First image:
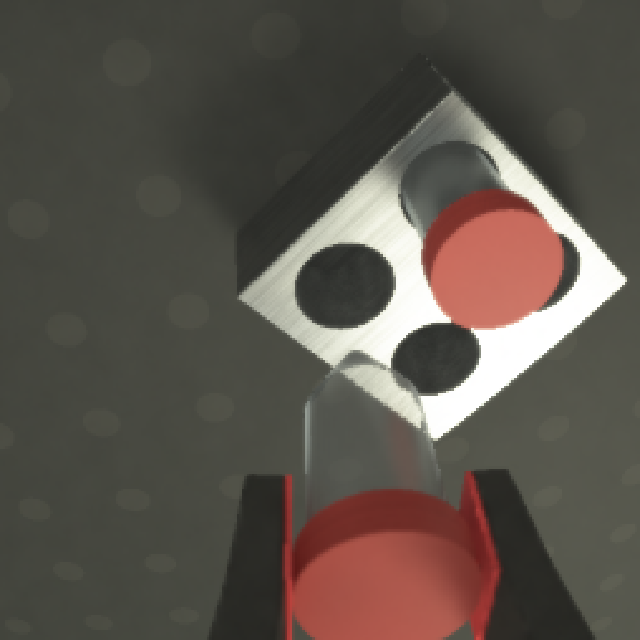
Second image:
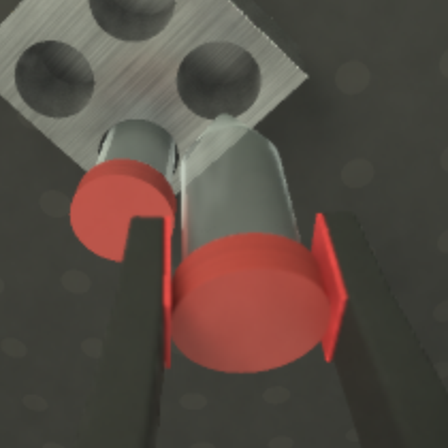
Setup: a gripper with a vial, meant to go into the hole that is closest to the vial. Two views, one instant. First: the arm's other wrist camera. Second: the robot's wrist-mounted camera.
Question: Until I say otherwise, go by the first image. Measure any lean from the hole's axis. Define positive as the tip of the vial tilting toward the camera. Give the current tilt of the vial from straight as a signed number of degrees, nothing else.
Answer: -8
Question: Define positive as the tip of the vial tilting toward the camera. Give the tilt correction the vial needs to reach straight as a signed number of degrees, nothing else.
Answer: 8
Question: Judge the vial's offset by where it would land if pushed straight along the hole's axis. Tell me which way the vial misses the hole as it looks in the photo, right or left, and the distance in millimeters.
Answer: Left, 2.0 millimeters
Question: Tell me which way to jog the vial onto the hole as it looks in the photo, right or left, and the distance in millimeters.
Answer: Right, 2.0 millimeters
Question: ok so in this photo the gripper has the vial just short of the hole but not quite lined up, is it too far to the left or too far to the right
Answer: too far to the left
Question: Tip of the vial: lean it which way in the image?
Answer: Left
